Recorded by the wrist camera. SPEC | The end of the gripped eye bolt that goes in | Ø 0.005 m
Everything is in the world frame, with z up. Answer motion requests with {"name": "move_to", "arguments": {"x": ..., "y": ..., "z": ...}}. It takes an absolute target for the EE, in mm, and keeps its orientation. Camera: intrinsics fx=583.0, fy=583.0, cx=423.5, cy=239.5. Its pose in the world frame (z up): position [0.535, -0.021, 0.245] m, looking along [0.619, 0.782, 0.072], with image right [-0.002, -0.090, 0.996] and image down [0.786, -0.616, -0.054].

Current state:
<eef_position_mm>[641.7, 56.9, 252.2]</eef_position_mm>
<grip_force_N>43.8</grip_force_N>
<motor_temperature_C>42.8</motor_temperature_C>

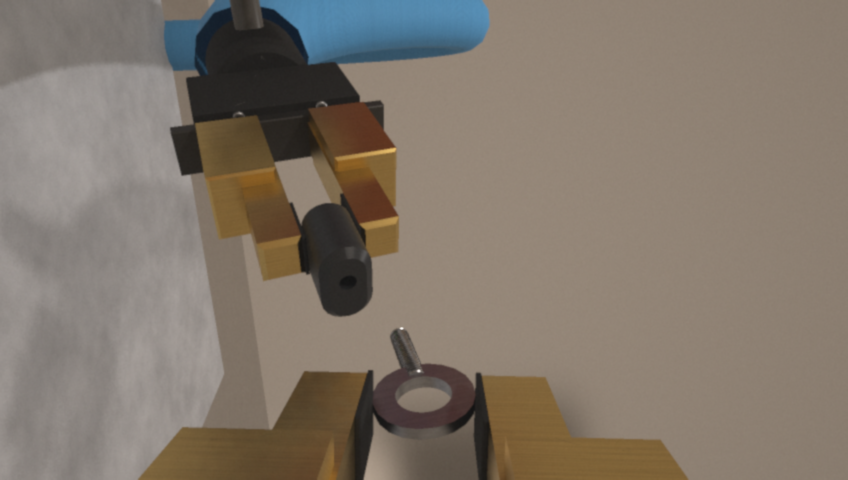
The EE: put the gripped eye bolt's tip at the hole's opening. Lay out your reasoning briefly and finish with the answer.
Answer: Now at [641.7, 56.9, 252.2]
Move by [2.9, 24.8, -13.7]
x: 641.7 + 2.9 = 644.6
y: 56.9 + 24.8 = 81.7
z: 252.2 - 13.7 = 238.5
=> {"name": "move_to", "arguments": {"x": 644.6, "y": 81.7, "z": 238.5}}
